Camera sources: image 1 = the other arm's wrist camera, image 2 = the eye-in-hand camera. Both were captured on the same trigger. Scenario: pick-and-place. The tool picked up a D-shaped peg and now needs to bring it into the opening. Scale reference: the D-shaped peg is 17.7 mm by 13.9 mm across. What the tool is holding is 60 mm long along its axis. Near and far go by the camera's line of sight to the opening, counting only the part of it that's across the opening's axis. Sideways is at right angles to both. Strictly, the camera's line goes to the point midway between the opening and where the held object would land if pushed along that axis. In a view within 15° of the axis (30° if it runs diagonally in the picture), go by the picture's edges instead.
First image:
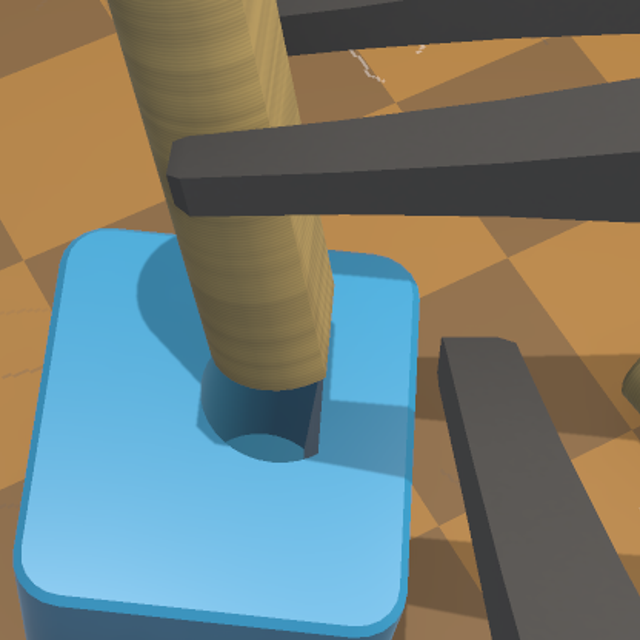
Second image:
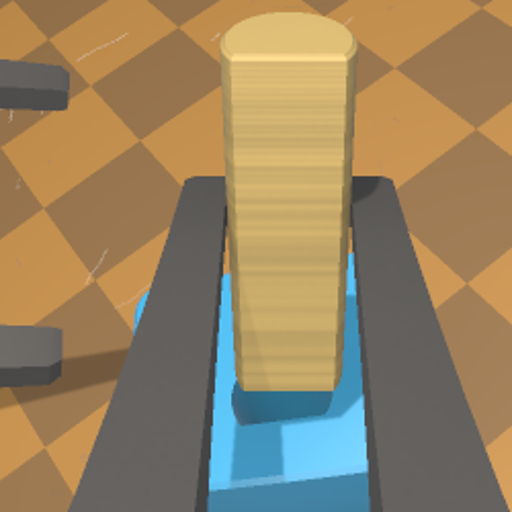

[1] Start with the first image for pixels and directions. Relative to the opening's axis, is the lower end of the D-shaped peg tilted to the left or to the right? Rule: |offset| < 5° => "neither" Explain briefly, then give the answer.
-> Lower end at x=287, y=336
30 mm back along its center line: x=236, y=128
If it were straight, that would be at x=312, y=181
The difference has a component of 84.3 px to the left
At about 10.12 px/mm, that's 84.3 / 10.12 = 8.3 mm
Its rear end leans asin(8.3 / 30) = 16° that way, so its lower end points to the right
Answer: right
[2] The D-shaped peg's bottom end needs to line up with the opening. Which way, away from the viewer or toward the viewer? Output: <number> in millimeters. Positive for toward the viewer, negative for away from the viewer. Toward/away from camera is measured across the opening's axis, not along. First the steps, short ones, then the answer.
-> The first image: lower end at x=287, y=336, opening at x=277, y=392
The second image: lower end at x=288, y=371, opening at x=281, y=393
Let g be the gap along the axis, d the offset away from the first image's camera, and s the offset to the right in the first image
s ≈ 0.1 mm
In the first image it looks 6.4 mm out along the axis: 0.48 g + 0.88 d = 6.4
In the second image it looks 2.7 mm out along the axis: 0.51 g - 0.39 d - 0.77 s = 2.7
Solving: g = 7.8 mm, d = 3.0 mm
Answer: 3.0
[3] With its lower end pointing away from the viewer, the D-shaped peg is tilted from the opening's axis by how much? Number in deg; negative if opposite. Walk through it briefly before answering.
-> Lower end at x=287, y=336
30 mm back along its center line: x=236, y=128
If it were straight, that would be at x=312, y=181
The difference has a component of 53.4 px away from the viewer
At about 8.26 px/mm, that's 53.4 / 8.26 = 6.5 mm
Its rear end leans asin(6.5 / 30) = 13° that way, so its lower end points toward the viewer
Answer: -13
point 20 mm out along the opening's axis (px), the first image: x=291, y=303
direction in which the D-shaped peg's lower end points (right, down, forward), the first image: [0.22, 0.66, 0.72]
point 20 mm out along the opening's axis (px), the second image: x=250, y=335
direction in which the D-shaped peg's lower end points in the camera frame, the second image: [0.00, 0.80, 0.60]
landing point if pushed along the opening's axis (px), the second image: x=299, y=392
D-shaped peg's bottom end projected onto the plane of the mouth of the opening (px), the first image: x=281, y=369
